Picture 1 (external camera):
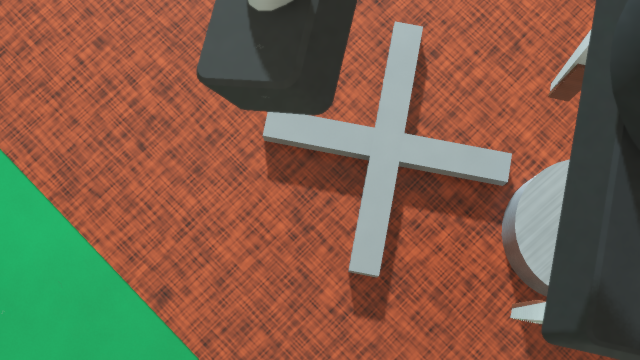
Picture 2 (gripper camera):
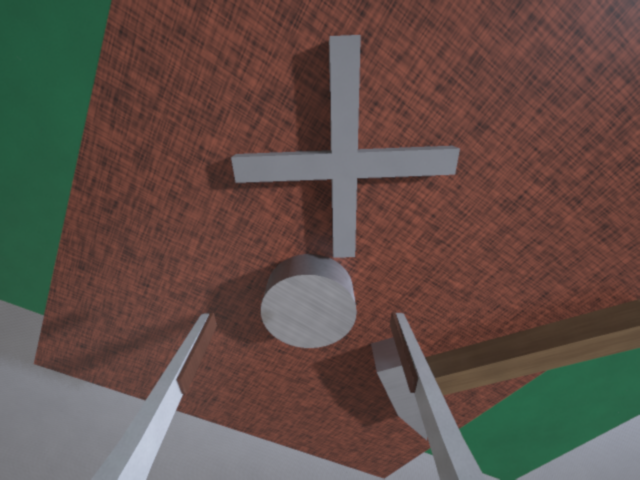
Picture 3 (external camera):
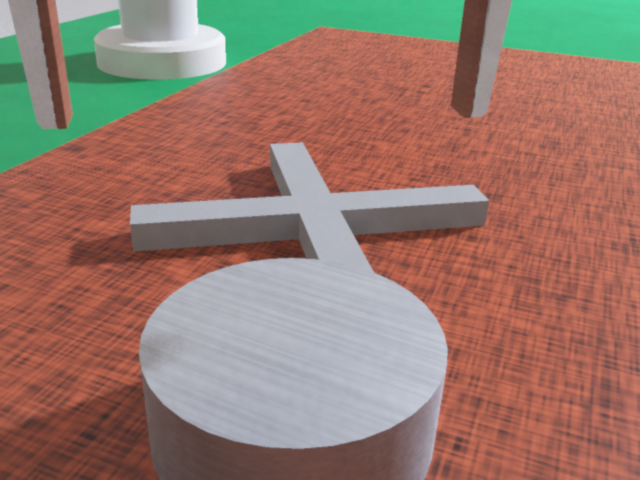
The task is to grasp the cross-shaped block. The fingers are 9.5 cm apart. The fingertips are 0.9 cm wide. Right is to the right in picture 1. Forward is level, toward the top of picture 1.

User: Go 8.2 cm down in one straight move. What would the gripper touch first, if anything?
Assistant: The table
